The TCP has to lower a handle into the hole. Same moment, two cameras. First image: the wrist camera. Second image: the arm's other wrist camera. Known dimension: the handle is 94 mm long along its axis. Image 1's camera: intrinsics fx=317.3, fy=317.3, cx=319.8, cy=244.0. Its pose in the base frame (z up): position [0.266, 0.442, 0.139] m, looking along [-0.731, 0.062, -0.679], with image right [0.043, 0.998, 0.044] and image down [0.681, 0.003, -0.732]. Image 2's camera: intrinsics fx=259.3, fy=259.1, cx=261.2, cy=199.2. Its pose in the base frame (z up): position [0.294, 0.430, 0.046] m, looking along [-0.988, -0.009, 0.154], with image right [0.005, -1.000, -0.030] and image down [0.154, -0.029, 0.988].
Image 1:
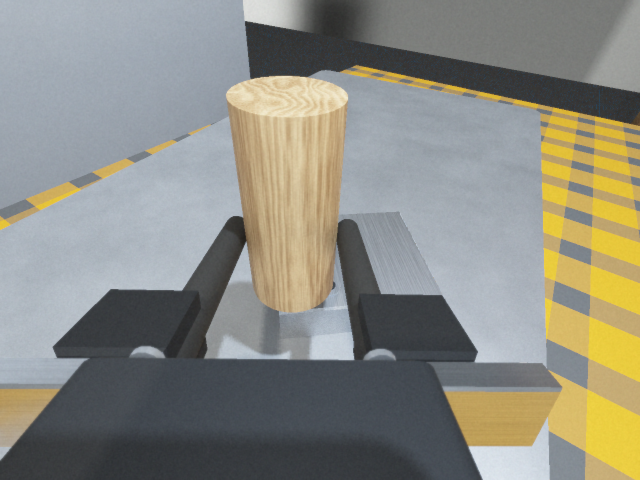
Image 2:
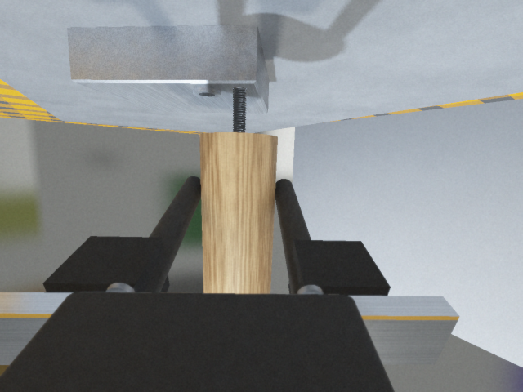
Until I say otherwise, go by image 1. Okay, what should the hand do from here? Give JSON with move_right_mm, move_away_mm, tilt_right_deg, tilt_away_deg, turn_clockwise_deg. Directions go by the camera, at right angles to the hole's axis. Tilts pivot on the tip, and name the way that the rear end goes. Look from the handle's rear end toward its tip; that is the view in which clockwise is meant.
{"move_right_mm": 15.8, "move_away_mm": 14.3, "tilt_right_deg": 0, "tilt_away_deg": 0, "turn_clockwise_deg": 0}
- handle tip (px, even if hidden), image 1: [294, 307]
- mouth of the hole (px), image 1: [328, 284]
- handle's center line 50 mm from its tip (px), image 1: [291, 223]
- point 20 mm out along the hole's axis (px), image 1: [330, 256]
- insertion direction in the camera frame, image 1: [-0.04, 0.73, 0.68]
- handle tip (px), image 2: [239, 88]
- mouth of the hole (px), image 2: [207, 94]
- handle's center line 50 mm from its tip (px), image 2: [238, 204]
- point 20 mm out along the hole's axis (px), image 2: [207, 137]
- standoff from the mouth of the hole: 0.2 mm
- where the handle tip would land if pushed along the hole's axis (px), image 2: [239, 88]
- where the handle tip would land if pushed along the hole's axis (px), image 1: [294, 307]
